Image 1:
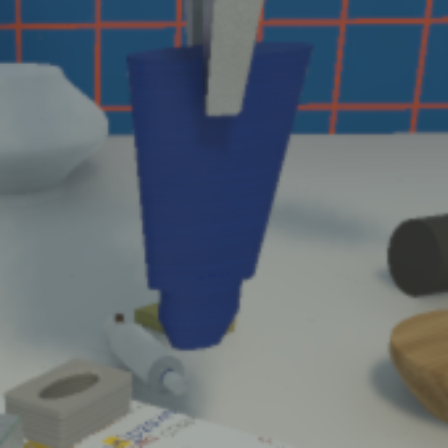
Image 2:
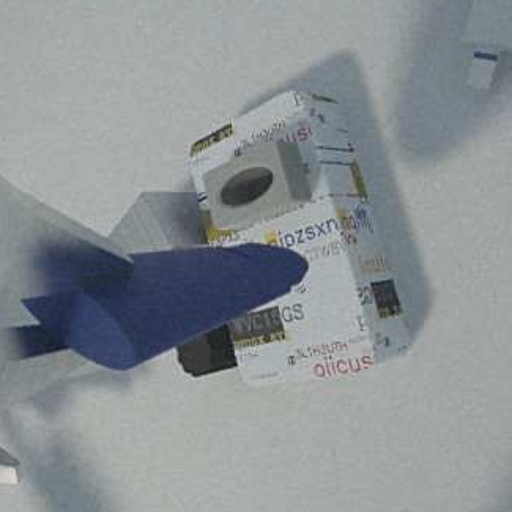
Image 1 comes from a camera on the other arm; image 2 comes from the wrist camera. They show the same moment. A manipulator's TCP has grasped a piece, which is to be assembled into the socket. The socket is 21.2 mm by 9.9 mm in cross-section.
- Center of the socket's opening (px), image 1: [69, 383]
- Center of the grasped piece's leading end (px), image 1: [196, 344]
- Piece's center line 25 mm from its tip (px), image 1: [204, 245]
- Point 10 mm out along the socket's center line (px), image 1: [68, 345]
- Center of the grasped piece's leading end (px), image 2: [288, 259]
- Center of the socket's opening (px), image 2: [243, 186]
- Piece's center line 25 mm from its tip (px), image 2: [221, 275]
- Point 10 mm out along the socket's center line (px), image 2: [221, 185]
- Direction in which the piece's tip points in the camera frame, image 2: [0.75, -0.09, 0.65]
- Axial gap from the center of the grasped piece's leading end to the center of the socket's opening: 11.0 mm
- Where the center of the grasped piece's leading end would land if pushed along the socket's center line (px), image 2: [313, 257]
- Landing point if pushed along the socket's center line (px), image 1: [194, 385]

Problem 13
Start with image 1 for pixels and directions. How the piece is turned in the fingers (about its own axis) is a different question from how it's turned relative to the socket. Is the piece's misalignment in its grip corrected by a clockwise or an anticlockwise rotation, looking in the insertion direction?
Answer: Clockwise

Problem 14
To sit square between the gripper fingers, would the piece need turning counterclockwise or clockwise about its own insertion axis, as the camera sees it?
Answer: Clockwise

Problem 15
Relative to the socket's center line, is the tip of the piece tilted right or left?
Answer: Left

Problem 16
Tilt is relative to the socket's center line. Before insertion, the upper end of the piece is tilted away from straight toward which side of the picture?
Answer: Right

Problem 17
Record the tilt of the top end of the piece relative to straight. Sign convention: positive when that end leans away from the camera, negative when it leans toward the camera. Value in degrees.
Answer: -5°

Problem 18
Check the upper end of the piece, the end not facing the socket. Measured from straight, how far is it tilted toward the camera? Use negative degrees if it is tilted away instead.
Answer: 5°

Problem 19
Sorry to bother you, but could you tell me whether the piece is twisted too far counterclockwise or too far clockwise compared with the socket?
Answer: Clockwise

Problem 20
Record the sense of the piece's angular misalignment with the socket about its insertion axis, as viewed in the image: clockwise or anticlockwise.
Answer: clockwise

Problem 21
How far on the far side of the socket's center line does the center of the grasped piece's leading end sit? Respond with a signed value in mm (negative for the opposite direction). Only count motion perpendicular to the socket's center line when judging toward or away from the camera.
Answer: -0.6
